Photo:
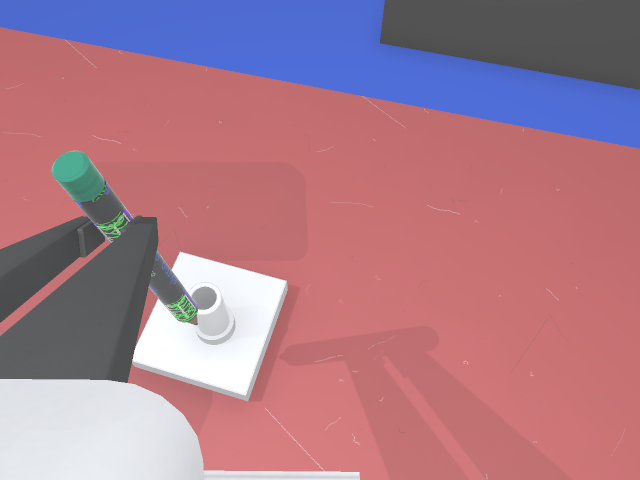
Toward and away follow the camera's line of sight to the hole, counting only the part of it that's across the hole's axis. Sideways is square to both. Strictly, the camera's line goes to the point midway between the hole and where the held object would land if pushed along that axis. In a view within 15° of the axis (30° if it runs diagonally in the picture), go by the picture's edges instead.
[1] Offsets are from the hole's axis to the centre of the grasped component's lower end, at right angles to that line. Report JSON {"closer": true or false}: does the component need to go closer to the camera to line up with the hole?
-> {"closer": false}
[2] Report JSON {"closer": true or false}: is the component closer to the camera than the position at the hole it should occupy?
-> {"closer": true}
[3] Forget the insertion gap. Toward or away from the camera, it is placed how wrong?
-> Too much toward the camera
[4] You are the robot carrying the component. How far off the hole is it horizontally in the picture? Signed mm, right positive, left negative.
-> -7 mm
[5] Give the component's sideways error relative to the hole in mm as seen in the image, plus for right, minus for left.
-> -7 mm
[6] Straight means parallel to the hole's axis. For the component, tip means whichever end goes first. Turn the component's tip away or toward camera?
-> away
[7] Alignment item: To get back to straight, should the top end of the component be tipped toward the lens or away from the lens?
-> The top end should be tipped 3° toward the lens.
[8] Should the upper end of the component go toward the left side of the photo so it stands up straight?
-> No
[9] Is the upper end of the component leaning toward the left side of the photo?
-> Yes
